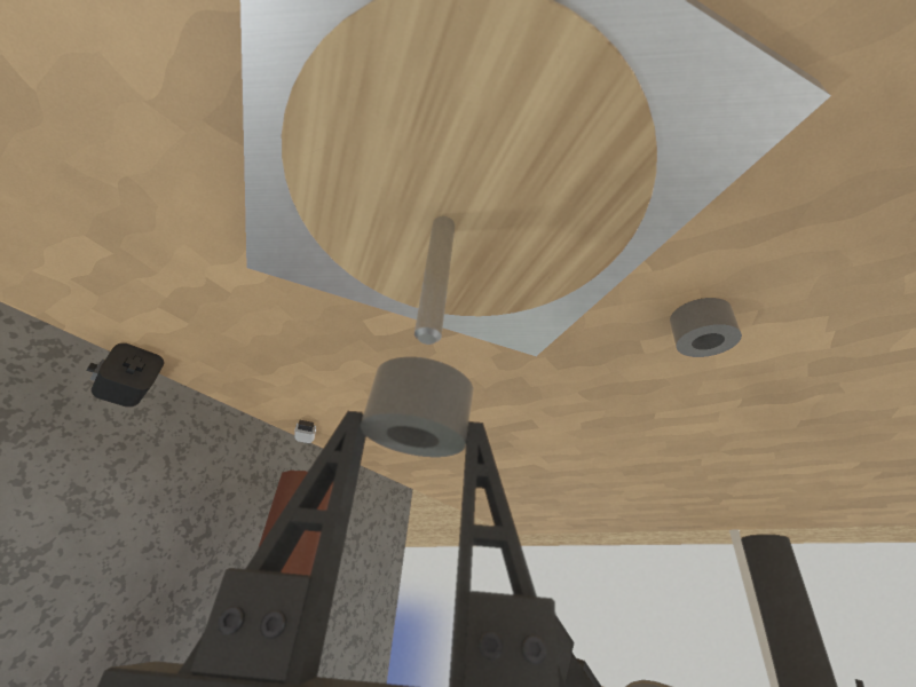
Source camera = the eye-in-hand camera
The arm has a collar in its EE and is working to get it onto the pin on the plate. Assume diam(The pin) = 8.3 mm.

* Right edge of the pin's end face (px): [436, 340]
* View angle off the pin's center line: 56°
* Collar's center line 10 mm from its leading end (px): [417, 416]
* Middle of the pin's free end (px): [427, 339]
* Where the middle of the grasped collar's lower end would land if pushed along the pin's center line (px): [431, 335]
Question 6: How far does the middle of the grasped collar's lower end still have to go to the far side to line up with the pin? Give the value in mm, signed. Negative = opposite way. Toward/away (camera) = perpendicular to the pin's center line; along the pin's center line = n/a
2.5
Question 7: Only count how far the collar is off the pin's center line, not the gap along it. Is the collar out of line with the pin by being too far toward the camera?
Yes
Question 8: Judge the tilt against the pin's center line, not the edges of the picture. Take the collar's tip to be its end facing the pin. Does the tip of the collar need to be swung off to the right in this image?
No.
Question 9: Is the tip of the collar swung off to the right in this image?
Yes.
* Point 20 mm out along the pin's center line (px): [418, 399]
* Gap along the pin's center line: 16.2 mm
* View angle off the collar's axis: 62°
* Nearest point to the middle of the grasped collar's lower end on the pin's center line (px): [420, 386]
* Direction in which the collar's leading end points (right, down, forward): [0.15, -0.81, 0.56]
